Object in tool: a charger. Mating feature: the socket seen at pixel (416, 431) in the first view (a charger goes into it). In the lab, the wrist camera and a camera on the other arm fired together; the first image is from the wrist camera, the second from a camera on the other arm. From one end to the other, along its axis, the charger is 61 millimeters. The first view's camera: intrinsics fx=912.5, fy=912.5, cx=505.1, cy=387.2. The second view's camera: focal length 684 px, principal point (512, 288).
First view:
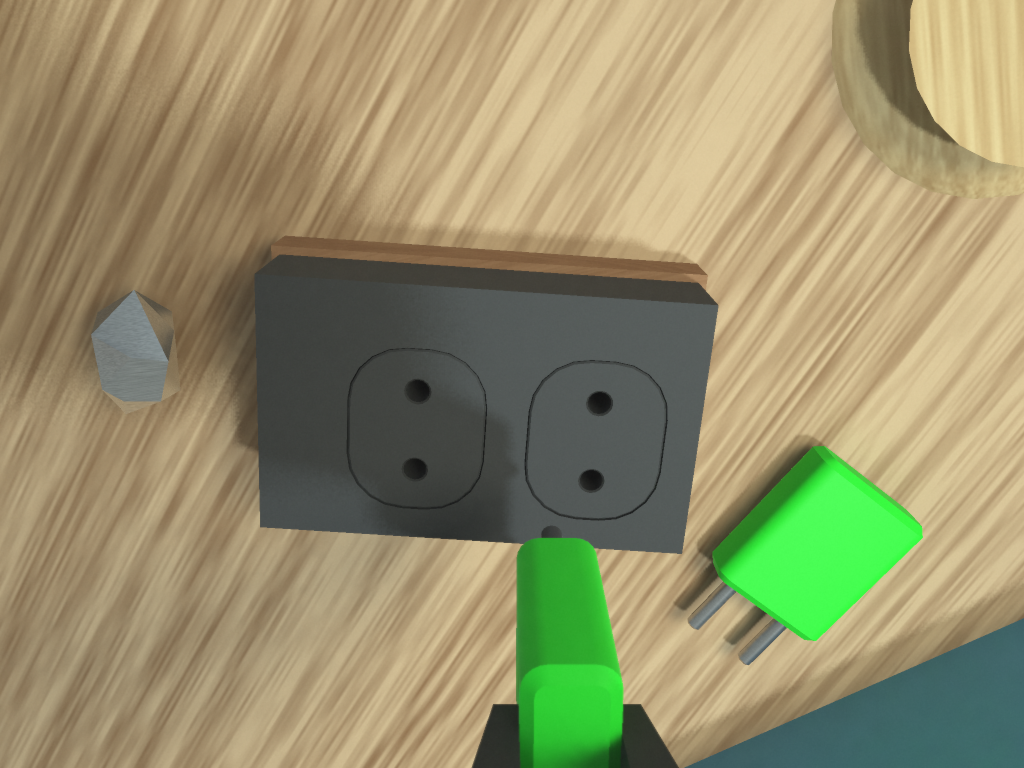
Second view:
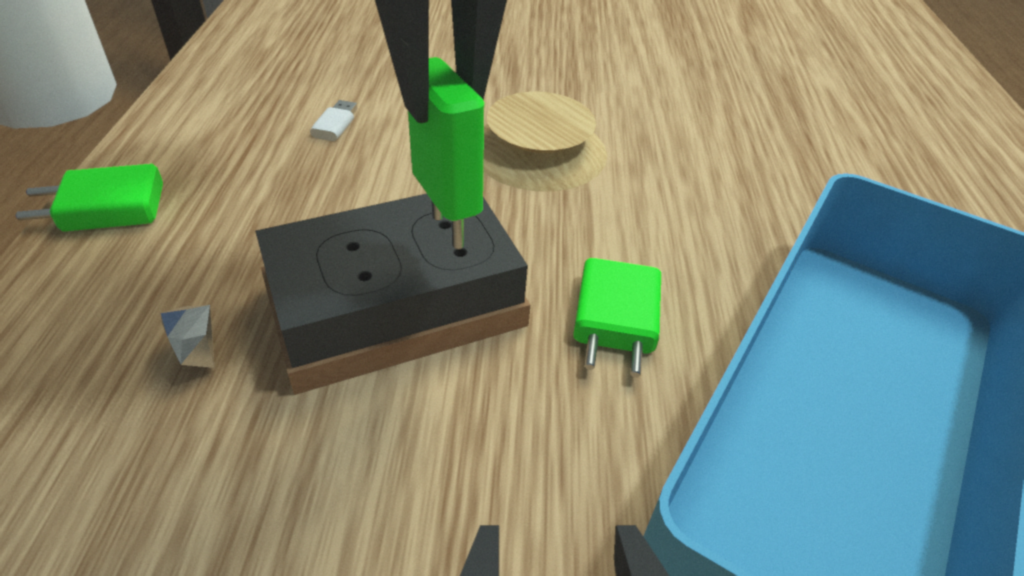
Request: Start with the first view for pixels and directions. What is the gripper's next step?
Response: Swing the charger's back end 2° to the far side, pivoting on its tip. Turn it 4° clockwise, as seen from its back end. Move the charger 31.5 mm left and 20.9 mm to the near side. Then slide it straight in.
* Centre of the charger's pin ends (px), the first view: (550, 575)
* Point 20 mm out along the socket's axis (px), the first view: (406, 467)
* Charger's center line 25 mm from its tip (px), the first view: (557, 641)
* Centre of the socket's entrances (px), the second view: (358, 260)
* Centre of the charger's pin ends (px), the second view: (447, 231)
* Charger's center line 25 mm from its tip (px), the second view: (446, 175)
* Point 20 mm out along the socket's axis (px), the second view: (353, 222)
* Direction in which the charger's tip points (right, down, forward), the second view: [-0.04, 0.73, 0.68]
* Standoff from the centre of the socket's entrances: 23.2 mm
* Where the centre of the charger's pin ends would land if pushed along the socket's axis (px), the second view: (448, 275)
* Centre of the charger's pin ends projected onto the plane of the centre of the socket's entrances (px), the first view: (546, 523)
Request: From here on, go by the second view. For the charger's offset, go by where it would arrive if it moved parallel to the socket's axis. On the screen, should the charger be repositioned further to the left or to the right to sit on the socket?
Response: It should be repositioned further to the left.
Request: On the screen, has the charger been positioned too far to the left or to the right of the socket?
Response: It has been positioned too far to the right.
